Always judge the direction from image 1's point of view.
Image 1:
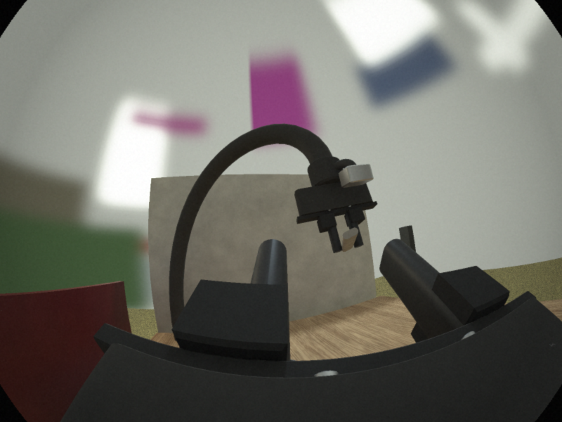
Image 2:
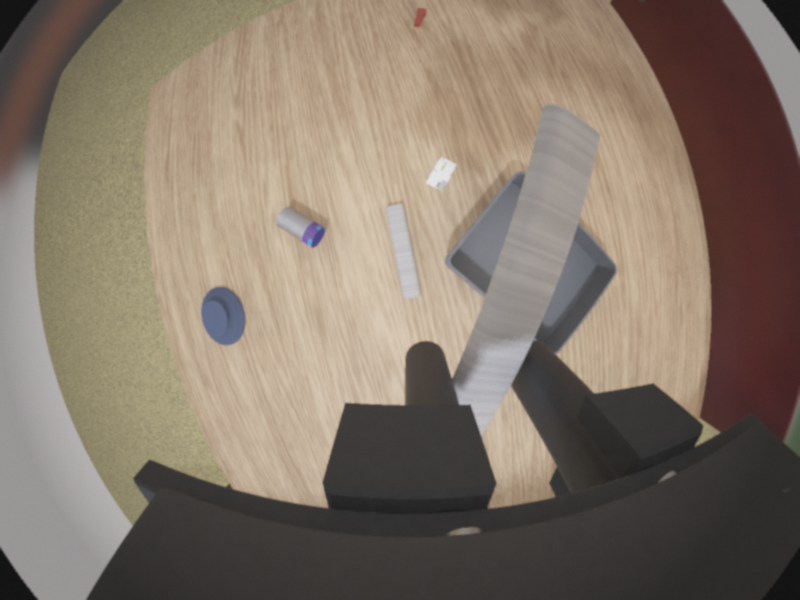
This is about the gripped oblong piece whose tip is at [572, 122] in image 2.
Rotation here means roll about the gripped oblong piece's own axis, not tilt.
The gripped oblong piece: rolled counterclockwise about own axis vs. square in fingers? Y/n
yes
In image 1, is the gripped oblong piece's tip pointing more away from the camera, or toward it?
toward
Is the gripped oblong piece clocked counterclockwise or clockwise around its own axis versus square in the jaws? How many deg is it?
counterclockwise, 10.5°
